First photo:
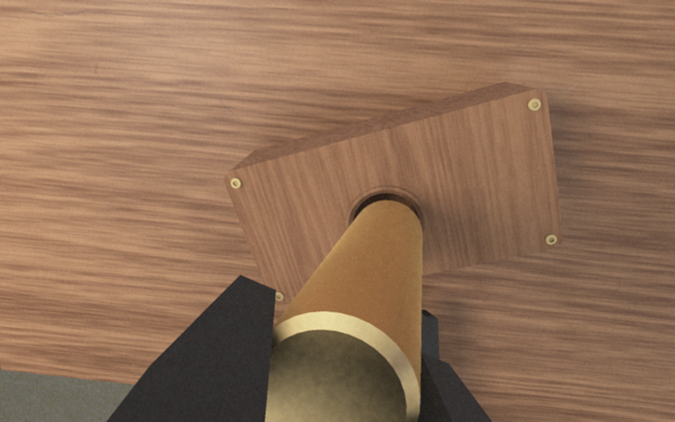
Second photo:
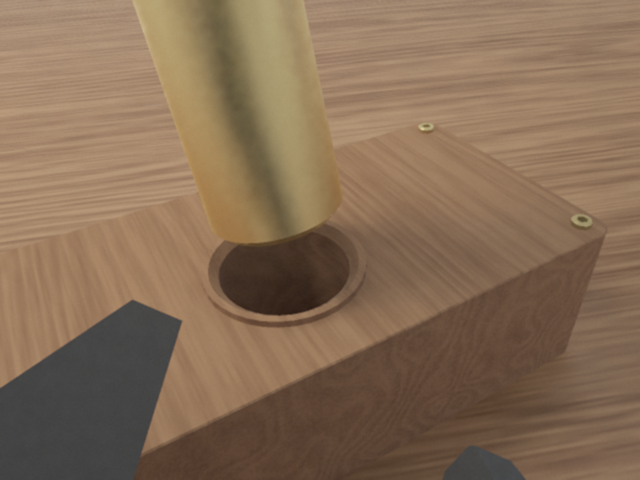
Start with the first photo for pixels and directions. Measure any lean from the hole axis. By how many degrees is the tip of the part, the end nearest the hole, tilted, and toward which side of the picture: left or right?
6° to the right
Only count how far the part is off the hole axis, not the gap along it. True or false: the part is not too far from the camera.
True
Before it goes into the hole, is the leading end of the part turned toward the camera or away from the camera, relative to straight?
away
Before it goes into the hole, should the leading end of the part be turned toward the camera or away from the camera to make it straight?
toward
